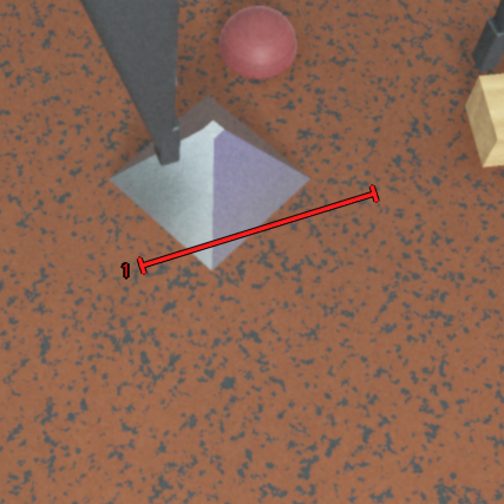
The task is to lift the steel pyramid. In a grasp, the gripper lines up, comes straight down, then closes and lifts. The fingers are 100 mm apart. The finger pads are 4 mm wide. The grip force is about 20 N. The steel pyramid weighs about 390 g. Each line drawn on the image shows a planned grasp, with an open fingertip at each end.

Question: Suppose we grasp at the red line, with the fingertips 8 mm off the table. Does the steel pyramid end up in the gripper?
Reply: No.
